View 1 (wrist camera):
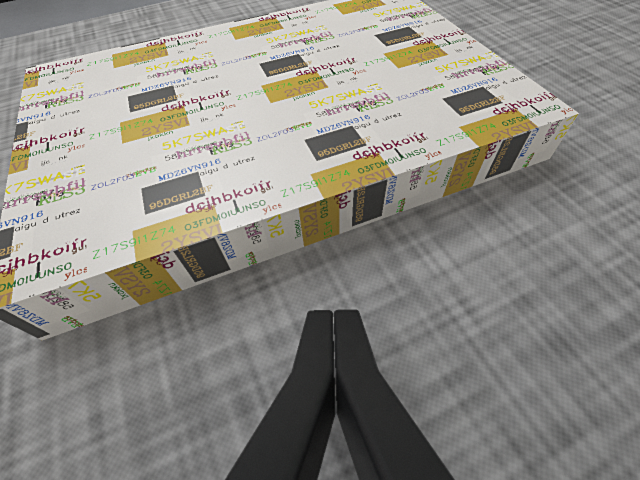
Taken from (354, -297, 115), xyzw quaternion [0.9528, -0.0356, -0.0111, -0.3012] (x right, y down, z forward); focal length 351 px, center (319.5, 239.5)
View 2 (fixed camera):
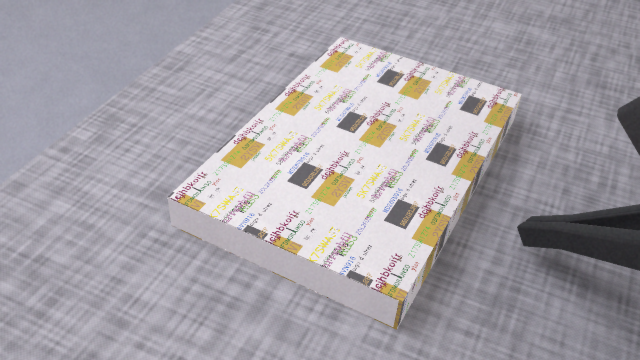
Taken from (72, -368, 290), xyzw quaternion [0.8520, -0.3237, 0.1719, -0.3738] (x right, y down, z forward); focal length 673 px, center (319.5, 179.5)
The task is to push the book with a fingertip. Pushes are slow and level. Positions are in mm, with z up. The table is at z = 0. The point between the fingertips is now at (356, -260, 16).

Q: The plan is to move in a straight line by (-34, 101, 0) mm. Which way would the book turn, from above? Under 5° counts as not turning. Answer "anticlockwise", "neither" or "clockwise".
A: clockwise

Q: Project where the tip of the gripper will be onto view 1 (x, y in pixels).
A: (241, 123)
